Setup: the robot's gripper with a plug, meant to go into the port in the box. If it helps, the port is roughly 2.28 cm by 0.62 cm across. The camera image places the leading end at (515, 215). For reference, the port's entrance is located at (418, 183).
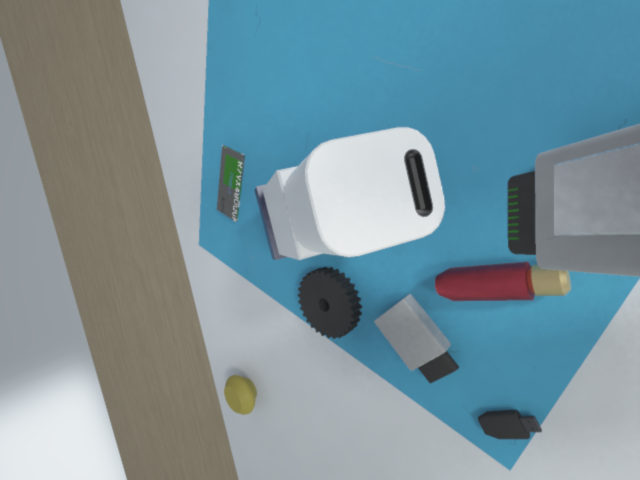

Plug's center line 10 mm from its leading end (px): (547, 211)
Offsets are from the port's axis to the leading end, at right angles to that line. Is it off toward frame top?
No
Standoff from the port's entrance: 24.5 mm
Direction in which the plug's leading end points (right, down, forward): [-0.25, 0.01, 0.97]
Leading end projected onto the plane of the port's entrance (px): (458, 219)
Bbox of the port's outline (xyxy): [405, 150, 431, 215]
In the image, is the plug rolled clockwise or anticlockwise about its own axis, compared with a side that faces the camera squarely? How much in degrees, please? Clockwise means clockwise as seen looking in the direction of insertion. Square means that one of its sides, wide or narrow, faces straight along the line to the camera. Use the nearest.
Clockwise, 5.9°
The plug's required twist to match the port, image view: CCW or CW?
CCW
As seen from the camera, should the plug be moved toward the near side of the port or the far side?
near
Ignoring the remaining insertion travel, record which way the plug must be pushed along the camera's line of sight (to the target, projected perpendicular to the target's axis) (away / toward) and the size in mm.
Toward, 13.3 mm
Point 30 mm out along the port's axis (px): (482, 164)
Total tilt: 1.2°
